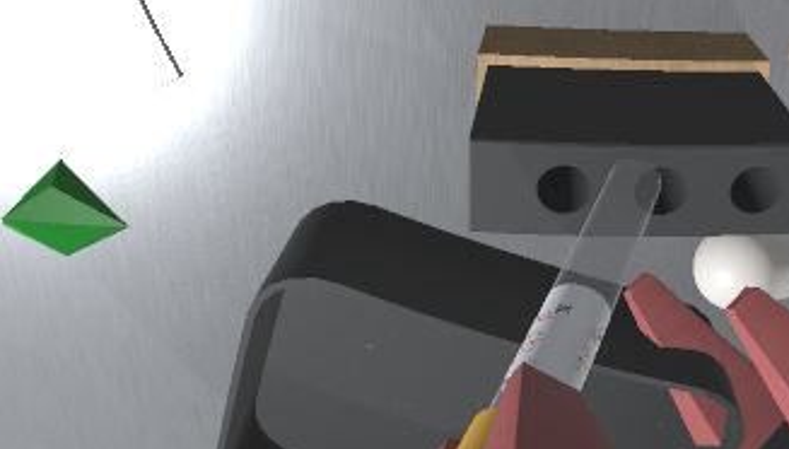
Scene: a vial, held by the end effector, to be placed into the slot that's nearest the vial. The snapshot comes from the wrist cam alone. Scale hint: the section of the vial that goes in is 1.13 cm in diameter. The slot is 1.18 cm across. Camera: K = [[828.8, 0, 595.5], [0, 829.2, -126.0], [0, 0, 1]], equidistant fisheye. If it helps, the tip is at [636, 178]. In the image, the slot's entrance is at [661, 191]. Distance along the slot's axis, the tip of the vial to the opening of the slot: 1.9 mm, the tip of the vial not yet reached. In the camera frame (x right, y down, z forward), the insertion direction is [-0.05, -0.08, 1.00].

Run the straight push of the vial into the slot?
Not yet. Tilt the vial's tail end 20° right and 4° to the near side, pivoting on its tip. Shift the vial 4.5 mm right and 5.5 mm to the far side. Then slide it straight in.
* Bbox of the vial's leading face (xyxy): [613, 158, 659, 197]
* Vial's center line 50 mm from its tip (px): [566, 335]
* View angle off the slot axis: 27°
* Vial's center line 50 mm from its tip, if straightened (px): [665, 309]
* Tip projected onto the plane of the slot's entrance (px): [635, 175]
